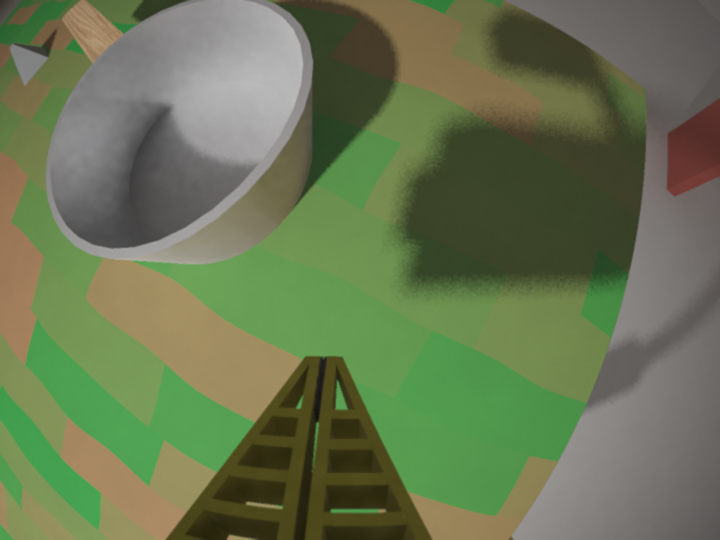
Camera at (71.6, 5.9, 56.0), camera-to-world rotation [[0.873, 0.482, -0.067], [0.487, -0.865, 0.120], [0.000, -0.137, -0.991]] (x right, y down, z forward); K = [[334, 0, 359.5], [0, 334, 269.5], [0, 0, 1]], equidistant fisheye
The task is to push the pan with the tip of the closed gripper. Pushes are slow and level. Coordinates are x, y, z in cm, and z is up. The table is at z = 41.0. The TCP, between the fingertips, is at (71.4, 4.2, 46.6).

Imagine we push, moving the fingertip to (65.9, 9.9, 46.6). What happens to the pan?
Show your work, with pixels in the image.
The push goes from (324, 362) to (269, 121).
In the image, it goes mostly up.
The center of mass is at (183, 131). Projected to the push's height, it's at (150, 95).
The push's line passes right of the center of mass.
Pushing up, right of the center of mass, turns it counterclockwise.
Answer: It slides, and turns counterclockwise by about 10° (seen from above).
